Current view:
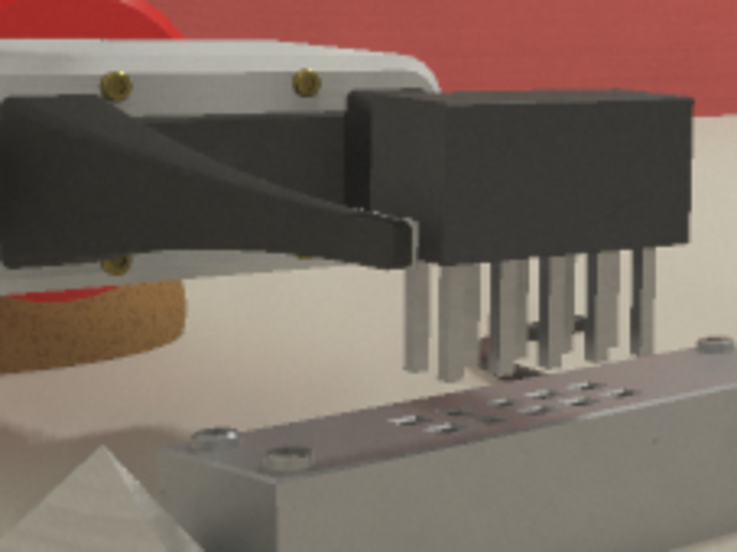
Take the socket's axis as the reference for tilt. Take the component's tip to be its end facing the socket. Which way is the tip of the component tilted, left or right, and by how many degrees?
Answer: Left, 2.5 degrees

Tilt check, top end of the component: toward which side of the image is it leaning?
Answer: Right

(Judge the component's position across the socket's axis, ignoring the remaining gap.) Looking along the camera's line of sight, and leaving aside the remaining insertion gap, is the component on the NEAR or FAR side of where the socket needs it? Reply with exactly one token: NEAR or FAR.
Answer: NEAR

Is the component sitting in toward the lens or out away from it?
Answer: in

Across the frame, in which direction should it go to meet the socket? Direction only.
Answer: left
